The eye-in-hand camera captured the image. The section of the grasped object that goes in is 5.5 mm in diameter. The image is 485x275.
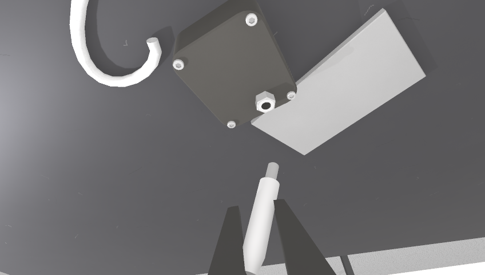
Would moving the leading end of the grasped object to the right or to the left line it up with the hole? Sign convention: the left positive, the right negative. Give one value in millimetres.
-3.8

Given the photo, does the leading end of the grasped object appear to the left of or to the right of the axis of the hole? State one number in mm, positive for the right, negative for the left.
-3.8

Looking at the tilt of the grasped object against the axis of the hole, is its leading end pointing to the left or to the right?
right

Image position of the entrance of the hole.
[266, 105]

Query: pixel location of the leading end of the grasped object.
[273, 164]

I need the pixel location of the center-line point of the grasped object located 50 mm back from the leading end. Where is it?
[249, 269]

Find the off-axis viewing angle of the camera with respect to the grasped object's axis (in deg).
56°

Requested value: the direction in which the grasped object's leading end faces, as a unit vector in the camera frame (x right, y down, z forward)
[0.26, -0.74, 0.61]

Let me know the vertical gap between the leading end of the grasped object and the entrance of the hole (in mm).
43.7 mm

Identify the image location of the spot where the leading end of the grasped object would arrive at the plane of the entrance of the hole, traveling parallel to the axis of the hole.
[260, 108]
